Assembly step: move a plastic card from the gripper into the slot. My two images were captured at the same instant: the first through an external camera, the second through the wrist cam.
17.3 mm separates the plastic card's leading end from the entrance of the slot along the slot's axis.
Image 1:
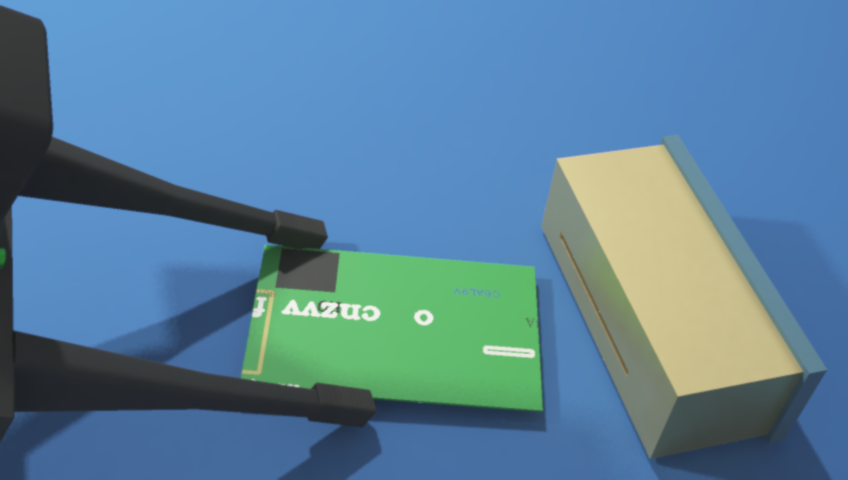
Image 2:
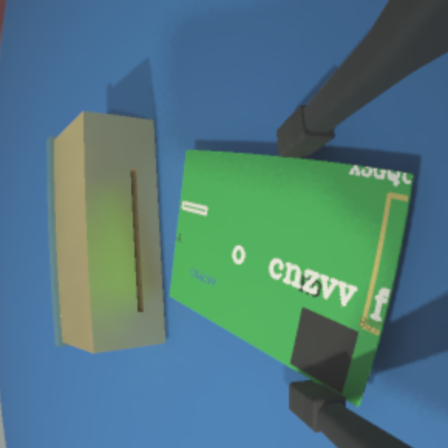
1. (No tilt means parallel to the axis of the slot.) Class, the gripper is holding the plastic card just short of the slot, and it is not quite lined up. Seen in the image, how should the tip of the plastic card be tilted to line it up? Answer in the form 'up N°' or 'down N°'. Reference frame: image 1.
up 14°
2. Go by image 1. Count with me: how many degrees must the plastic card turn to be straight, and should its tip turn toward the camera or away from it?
9 degrees, away from the camera.
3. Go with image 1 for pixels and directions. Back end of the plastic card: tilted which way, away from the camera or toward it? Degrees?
Away from the camera, 9°
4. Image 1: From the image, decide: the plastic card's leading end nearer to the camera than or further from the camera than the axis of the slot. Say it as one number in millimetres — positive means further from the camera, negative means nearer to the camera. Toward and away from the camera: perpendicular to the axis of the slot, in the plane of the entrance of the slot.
4.2
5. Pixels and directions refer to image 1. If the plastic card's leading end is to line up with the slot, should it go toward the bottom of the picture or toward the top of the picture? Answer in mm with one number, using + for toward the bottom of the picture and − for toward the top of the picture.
-7.7
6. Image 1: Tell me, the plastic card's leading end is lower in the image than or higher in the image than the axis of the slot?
Lower
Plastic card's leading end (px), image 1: (538, 335)
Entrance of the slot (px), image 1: (591, 300)
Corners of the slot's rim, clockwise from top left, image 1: (560, 231), (628, 371), (626, 376), (559, 236)
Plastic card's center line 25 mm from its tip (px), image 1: (456, 328)
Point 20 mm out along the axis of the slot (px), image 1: (529, 310)
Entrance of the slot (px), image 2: (136, 239)
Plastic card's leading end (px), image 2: (178, 224)
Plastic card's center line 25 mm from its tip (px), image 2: (220, 238)
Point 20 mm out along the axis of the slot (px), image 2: (164, 234)
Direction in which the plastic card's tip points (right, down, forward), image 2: [-0.52, -0.30, 0.80]
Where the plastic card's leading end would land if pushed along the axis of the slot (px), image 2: (154, 229)
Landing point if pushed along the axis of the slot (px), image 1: (591, 326)
